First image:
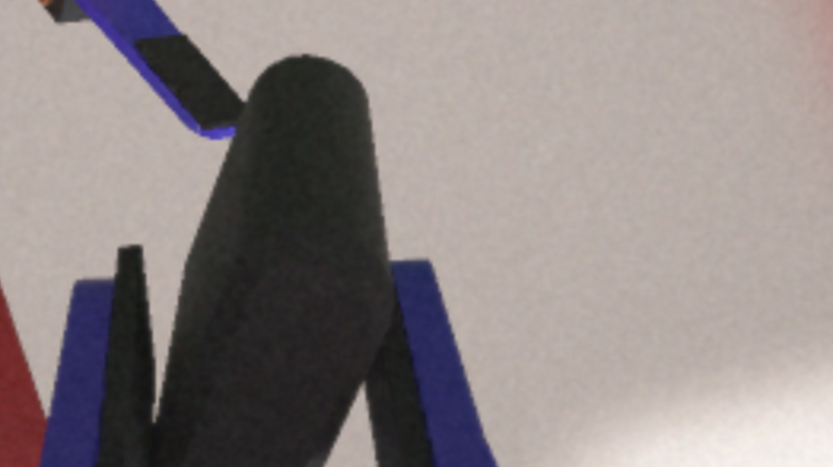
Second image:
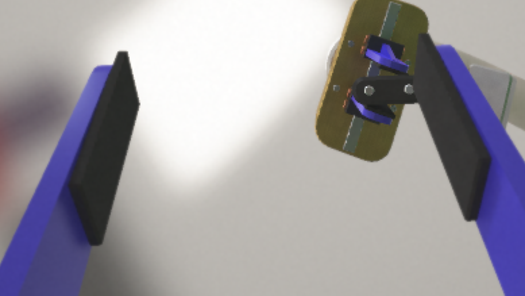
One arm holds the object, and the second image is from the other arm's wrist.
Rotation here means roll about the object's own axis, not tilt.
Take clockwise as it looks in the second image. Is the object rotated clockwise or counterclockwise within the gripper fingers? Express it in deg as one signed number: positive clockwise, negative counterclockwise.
-22
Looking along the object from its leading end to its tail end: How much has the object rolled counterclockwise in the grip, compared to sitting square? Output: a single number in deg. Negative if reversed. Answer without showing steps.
22
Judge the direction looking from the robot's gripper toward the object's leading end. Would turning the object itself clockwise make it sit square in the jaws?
No
